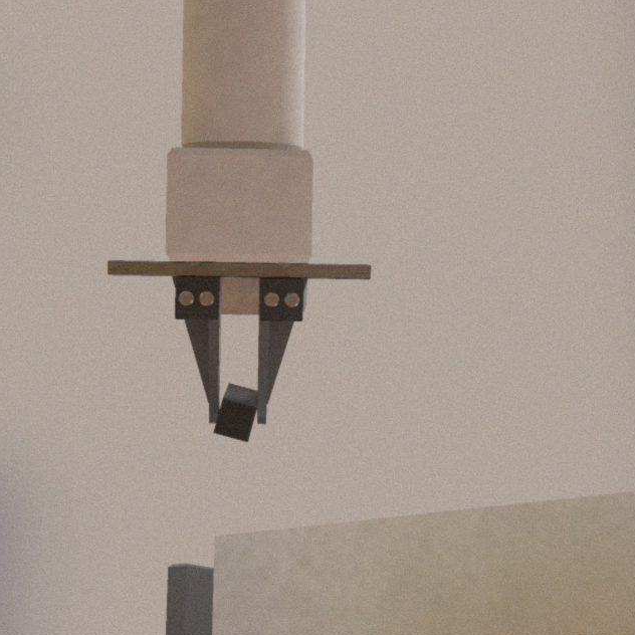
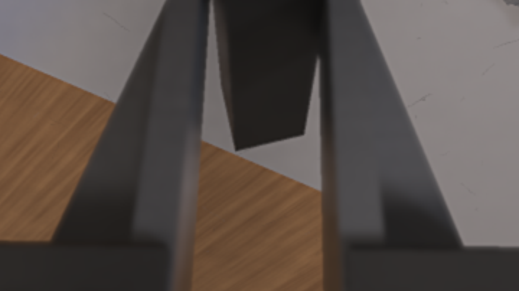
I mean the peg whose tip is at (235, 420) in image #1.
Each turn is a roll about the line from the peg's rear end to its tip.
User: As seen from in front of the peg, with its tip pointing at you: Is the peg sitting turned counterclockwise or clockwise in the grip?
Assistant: Clockwise

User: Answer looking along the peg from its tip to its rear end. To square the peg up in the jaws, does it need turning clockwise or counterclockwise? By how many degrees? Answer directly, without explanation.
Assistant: 14° counterclockwise

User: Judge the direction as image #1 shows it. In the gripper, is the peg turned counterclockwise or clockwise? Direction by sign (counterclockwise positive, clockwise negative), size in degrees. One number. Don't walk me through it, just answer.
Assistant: -14

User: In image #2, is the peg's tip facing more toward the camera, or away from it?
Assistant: Away
